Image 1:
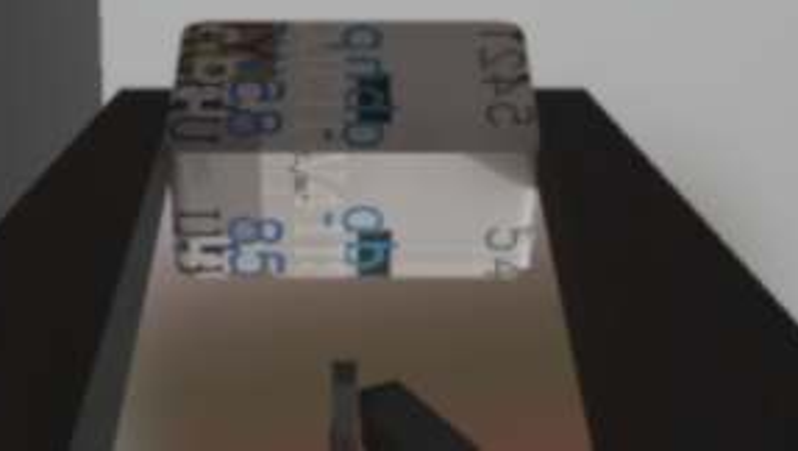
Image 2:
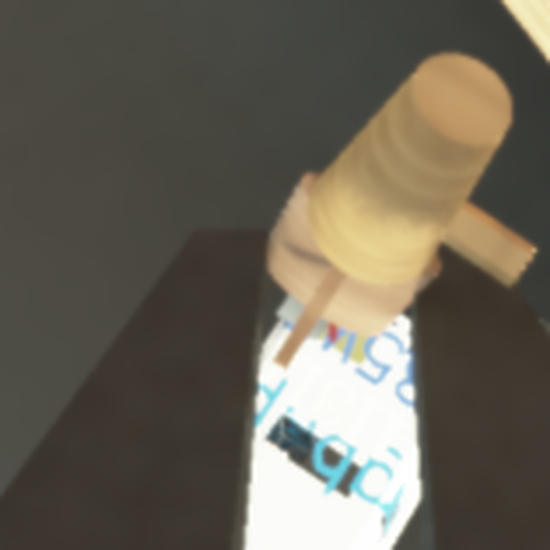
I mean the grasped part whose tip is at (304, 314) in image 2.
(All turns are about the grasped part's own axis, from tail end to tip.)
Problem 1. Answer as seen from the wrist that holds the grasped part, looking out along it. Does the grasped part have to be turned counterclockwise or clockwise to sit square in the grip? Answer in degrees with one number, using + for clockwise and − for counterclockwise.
-31

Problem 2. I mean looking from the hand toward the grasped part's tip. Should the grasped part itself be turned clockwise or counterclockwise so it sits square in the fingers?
Counterclockwise

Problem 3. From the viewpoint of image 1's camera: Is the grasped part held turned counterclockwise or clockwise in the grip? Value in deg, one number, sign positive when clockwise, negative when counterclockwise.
-31

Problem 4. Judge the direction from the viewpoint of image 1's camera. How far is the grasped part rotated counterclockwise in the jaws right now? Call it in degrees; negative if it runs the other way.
31

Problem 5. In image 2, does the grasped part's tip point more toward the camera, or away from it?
Away
